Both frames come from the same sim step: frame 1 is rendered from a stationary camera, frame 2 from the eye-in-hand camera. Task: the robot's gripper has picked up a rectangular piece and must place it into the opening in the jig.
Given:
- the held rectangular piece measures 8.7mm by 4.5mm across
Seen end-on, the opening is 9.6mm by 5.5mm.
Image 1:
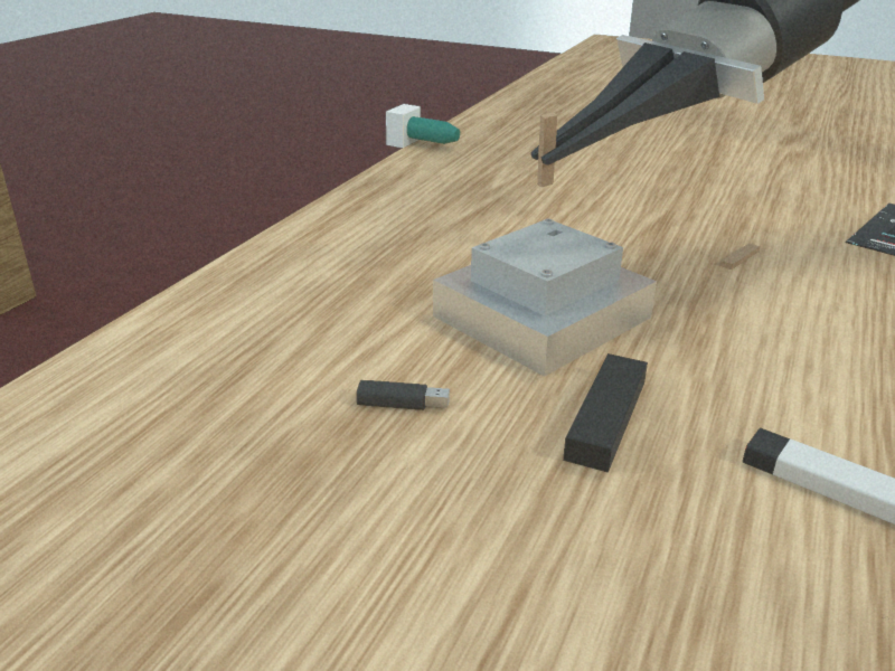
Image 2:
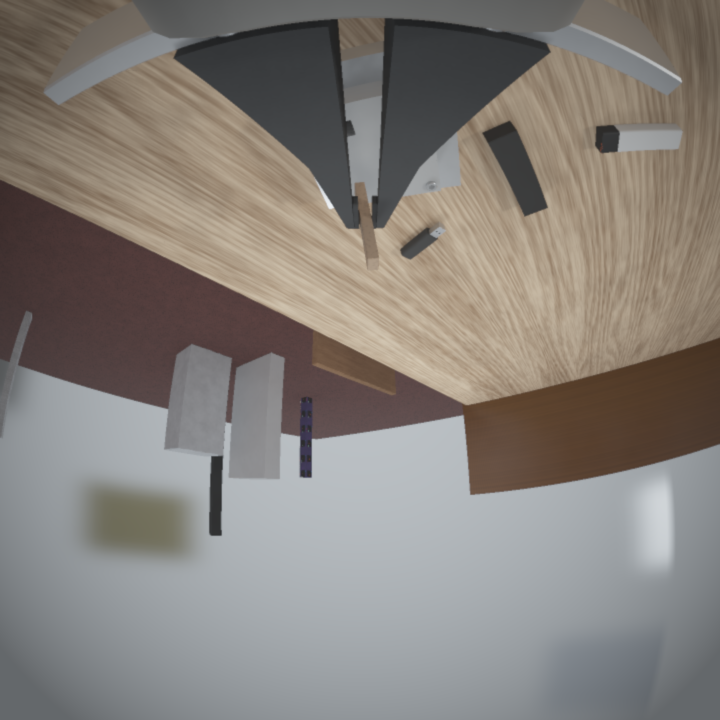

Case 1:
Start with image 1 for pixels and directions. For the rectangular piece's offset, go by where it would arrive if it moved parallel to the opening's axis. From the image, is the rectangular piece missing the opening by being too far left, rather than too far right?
Yes
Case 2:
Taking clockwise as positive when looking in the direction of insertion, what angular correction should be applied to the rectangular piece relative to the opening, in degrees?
-14°
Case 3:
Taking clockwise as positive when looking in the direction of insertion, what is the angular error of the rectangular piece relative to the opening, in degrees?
14°
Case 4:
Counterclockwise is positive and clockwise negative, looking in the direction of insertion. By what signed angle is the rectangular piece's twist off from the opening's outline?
-14°
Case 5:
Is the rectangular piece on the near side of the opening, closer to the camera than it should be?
Yes
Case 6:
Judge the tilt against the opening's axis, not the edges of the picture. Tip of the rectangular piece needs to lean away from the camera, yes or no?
No
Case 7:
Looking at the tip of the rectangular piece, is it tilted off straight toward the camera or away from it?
Away
